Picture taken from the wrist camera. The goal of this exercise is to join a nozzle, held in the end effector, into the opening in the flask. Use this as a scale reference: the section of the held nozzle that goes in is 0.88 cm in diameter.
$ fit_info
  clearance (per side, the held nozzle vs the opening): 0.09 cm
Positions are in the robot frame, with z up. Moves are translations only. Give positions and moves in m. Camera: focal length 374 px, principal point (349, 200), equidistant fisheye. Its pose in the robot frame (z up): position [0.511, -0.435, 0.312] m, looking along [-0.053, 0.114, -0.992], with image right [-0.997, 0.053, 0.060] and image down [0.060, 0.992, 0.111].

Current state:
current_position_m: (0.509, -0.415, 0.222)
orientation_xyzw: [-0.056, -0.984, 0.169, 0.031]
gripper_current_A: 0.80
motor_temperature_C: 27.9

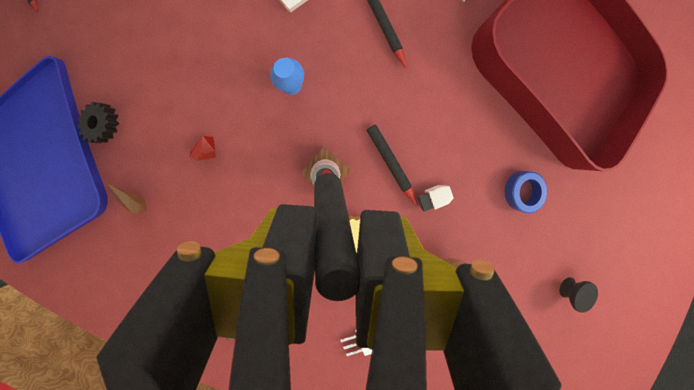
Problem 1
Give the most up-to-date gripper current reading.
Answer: 0.80 A

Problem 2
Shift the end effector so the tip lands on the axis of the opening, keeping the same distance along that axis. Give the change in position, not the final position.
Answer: (0.001, 0.005, 0.000)
